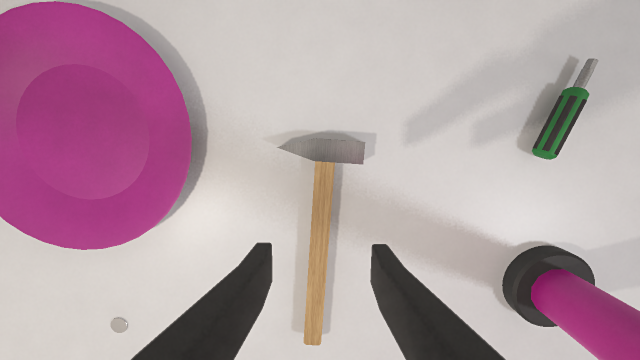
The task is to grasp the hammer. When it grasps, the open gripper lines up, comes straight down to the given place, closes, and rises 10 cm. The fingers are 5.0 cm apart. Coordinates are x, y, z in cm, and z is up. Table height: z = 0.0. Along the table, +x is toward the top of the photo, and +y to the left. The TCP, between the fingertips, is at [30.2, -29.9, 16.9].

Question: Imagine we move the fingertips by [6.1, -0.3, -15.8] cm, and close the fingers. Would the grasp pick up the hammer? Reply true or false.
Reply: false

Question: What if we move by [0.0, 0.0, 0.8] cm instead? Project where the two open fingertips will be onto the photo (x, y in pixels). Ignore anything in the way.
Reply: [269, 270] and [373, 272]

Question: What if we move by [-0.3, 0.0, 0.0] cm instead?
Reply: [272, 268] and [370, 269]

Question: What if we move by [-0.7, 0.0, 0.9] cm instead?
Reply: [269, 284] and [373, 286]

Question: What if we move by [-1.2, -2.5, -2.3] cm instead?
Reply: [322, 264] and [406, 265]
